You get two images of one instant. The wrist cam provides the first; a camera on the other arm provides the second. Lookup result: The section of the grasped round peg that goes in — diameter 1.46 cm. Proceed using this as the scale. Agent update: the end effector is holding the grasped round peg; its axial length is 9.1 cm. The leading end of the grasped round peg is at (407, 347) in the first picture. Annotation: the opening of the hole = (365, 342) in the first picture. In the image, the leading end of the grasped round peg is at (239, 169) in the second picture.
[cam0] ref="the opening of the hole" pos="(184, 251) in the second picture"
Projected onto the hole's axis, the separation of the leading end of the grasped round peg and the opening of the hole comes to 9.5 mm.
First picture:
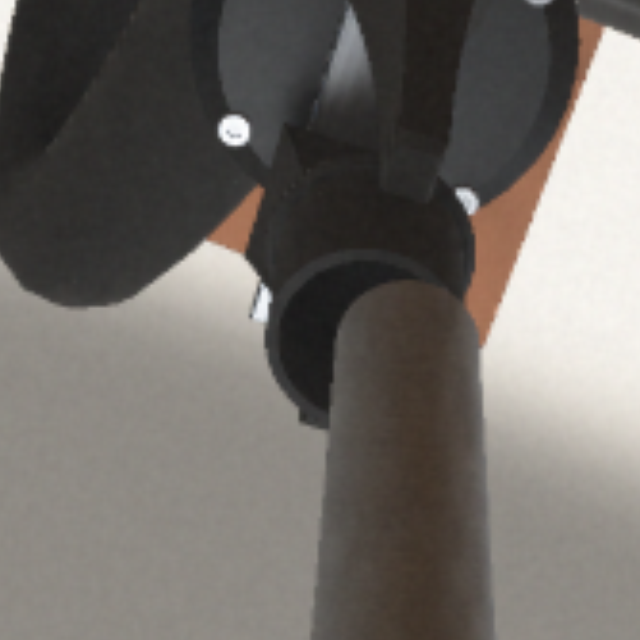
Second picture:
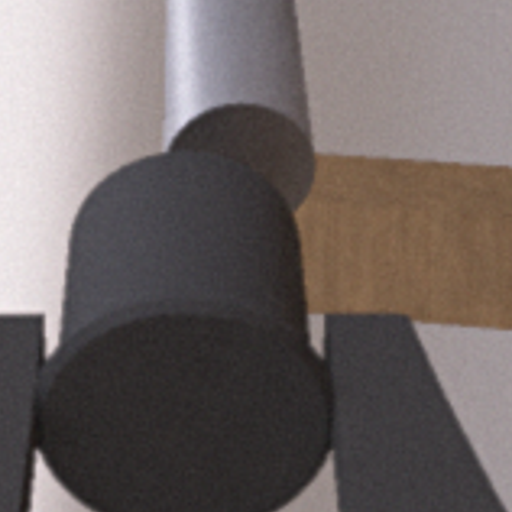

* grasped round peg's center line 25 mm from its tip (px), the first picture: (406, 465)
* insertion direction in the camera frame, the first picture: [-0.01, -0.53, 0.85]
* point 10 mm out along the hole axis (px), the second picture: (184, 194)
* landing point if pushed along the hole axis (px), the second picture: (242, 223)
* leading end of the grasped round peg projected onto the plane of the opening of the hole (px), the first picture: (408, 308)
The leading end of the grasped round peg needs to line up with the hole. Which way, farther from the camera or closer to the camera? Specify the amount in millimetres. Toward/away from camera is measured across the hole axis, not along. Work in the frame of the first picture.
4.2 mm farther
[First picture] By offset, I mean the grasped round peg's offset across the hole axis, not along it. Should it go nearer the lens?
No
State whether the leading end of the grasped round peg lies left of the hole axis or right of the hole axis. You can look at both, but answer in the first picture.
right
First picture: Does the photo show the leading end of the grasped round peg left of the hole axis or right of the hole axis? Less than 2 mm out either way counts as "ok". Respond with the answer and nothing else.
right
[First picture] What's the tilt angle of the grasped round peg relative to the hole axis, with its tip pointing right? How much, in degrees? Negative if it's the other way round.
0
